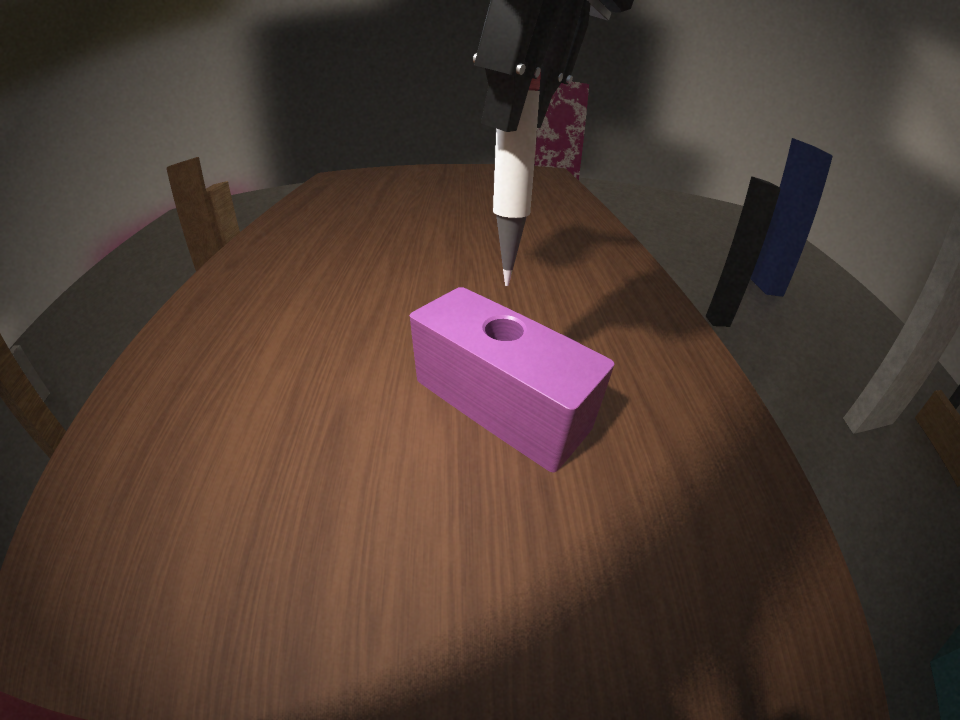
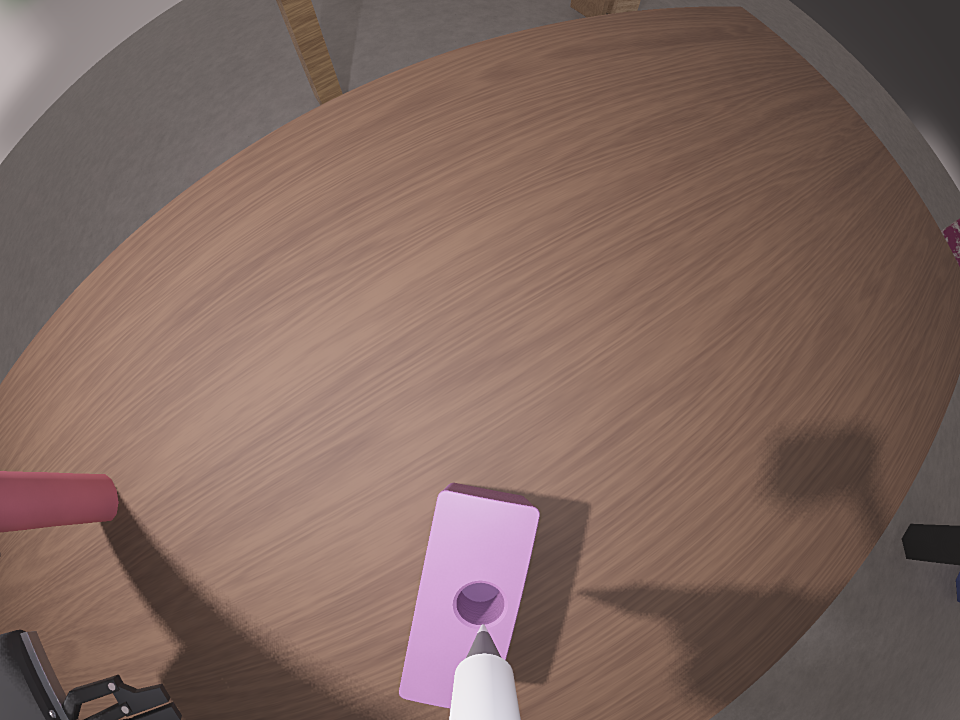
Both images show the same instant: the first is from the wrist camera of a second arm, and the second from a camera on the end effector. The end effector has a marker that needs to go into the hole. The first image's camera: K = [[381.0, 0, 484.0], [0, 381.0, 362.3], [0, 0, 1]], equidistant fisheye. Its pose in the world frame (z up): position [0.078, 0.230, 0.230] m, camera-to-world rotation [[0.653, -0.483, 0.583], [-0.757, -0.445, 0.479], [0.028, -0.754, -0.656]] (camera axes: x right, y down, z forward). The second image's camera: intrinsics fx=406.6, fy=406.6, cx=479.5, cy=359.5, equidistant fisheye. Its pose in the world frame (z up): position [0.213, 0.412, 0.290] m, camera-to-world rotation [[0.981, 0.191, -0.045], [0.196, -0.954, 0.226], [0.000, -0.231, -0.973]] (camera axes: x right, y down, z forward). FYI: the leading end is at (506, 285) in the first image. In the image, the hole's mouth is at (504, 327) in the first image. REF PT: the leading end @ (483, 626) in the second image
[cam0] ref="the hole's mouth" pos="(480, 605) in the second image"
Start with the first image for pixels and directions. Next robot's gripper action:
It's lined up and straight, so guide it straight in.
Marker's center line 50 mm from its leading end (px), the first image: (512, 198)
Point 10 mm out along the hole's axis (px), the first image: (505, 313)
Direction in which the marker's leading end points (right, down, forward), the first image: [-0.03, 0.75, 0.66]
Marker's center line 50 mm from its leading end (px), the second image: (484, 687)
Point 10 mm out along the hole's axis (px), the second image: (480, 613)
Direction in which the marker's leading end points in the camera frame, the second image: [0.00, 0.23, 0.97]
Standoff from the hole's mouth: 28 mm
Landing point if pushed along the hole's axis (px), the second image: (482, 603)
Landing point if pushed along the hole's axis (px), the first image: (503, 326)
